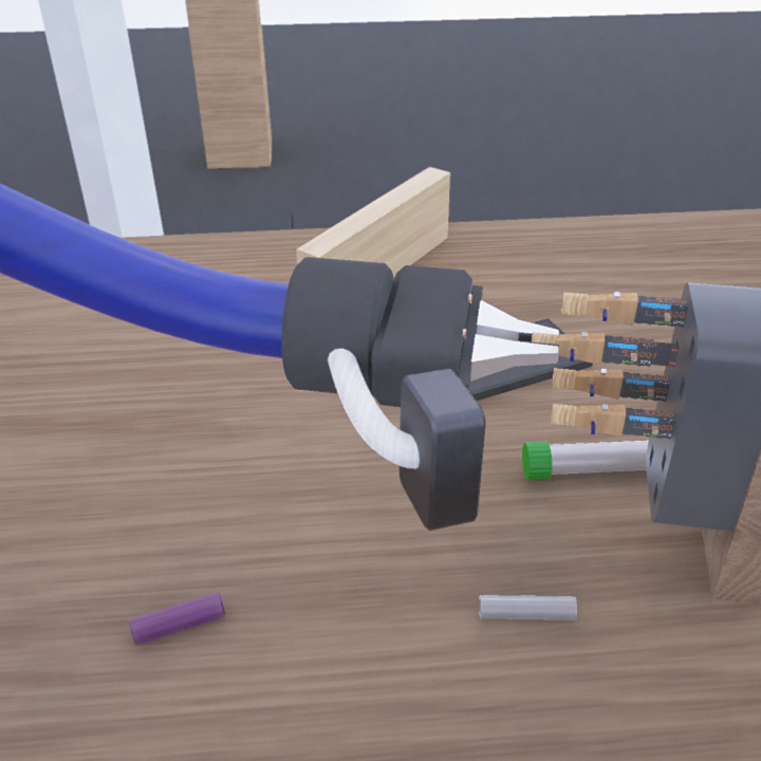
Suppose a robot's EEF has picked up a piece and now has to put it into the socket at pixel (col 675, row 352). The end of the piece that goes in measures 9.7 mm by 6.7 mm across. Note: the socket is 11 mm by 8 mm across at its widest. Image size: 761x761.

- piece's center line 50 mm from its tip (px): (576, 346)
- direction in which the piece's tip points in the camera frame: [0.98, 0.10, -0.15]
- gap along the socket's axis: 2.0 mm
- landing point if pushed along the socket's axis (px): (679, 355)

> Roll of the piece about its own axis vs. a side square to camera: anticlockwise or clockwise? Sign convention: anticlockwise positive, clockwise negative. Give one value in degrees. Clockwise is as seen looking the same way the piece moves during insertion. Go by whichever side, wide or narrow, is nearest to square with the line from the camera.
-34.0

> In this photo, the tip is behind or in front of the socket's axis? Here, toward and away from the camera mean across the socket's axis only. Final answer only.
in front

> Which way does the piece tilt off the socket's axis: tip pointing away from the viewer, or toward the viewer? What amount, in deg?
toward, 1.1 deg
